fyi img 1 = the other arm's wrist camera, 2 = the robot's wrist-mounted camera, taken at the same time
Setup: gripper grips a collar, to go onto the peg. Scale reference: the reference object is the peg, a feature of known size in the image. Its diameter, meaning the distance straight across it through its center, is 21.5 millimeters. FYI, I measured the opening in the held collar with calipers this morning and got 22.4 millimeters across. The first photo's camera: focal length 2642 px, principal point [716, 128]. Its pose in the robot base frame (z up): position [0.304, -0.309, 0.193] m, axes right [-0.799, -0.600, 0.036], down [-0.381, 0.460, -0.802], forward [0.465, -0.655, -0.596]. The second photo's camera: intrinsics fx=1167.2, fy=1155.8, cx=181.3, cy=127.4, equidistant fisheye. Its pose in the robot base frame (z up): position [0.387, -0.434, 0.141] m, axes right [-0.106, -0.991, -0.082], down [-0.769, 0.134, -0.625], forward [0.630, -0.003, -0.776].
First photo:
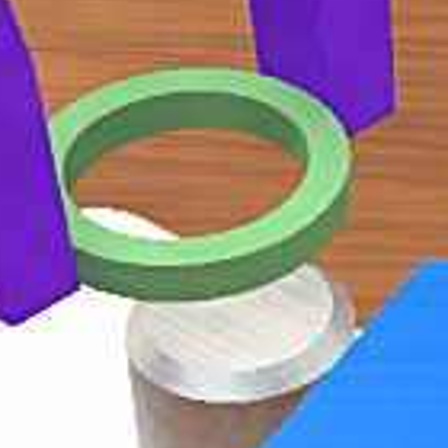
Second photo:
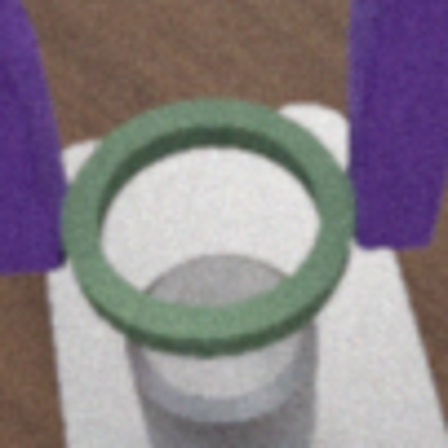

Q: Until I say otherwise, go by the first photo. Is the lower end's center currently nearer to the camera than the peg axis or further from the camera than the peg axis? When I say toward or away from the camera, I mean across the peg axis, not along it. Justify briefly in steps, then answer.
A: The first photo: lower end at [190, 200], peg at [238, 308]
The second photo: lower end at [210, 234], peg at [220, 325]
Let g be the gap along the axis, d the offset away from the first photo's camera, and s the offset to the right in the first photo
s ≈ -3.4 mm
In the first photo it looks 10.3 mm out along the axis: 0.76 g + 0.65 d + 0.01 s = 10.3
In the second photo it looks 0.0 mm across the axis (right is positive): 0.63 d + 0.77 s = 0.0
Solving: g = 10.0 mm, d = 4.2 mm
Final answer: further
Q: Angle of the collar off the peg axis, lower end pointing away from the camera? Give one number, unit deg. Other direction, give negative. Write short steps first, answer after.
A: Lower end at [190, 200]
10 mm back along its center line: [181, 113]
If it were straight, that would be at [181, 113]
The difference has a component of 0.0 px nearer to the camera
At about 6.51 px/mm, that's 0.0 / 6.51 = 0.0 mm
Its tail end leans asin(0.0 / 10) = 0° that way
Final answer: 0
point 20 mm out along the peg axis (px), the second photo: [208, 223]
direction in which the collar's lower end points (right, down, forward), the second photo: [0.08, 0.62, 0.78]
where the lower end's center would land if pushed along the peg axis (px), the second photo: [216, 284]
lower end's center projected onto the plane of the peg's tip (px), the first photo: [199, 284]
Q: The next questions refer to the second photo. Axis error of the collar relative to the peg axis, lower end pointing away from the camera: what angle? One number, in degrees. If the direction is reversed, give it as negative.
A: 0
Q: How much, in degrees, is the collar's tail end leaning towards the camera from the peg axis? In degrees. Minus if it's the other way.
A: 0
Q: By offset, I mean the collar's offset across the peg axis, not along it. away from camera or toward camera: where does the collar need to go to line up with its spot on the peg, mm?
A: toward camera, 5.4 mm
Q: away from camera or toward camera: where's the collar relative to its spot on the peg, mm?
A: away from camera, 5.4 mm
